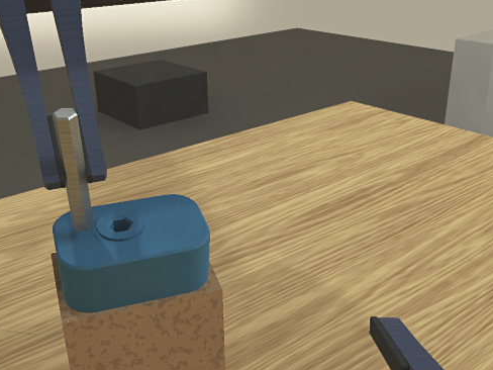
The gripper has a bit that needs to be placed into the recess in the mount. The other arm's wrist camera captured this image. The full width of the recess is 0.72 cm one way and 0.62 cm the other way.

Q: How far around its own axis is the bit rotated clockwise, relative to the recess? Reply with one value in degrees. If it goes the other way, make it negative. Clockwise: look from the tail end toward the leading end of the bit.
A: +20
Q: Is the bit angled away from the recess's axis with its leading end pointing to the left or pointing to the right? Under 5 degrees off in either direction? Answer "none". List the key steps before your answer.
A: Leading end at x=83, y=226
30 mm back along its center line: x=70, y=150
If it were straight, that would be at x=73, y=147
The difference has a component of 2.6 px to the left
At about 3.52 px/mm, that's 2.6 / 3.52 = 0.7 mm
Its tail end leans asin(0.7 / 30) = 1° that way, so its leading end points to the right
Answer: none
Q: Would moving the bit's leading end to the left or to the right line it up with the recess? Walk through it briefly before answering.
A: Leading end at x=83, y=226, recess at x=120, y=224
Gap along the axis ≈ 2.4 mm
Pushed straight in, it lands at x=84, y=231
Its miss has a component of 36.4 px to the left
Scale that way ≈ 3.1 px/mm
Offset = 36.4 / 3.1 = 11.7 mm
Answer: Right
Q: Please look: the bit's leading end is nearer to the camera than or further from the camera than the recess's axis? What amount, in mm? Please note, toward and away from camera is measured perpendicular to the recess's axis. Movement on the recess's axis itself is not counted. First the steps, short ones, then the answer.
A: Leading end at x=83, y=226, recess at x=120, y=224
Gap along the axis ≈ 2.4 mm
Pushed straight in, it lands at x=84, y=231
Its miss has a component of 3.9 px nearer to the camera
Scale that way ≈ 1.92 px/mm
Offset = 3.9 / 1.92 = 2.0 mm
Answer: 2.0 mm nearer
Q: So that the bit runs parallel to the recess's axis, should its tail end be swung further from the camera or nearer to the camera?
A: Further
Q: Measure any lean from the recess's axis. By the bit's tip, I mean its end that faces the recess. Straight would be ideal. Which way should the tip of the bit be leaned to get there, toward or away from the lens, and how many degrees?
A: Toward the lens, 2°
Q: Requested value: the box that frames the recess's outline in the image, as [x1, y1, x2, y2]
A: [109, 217, 130, 230]
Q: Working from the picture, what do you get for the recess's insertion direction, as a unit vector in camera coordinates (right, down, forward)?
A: [-0.05, 0.80, 0.60]
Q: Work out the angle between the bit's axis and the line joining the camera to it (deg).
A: 49
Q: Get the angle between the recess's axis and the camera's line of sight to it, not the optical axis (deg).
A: 51
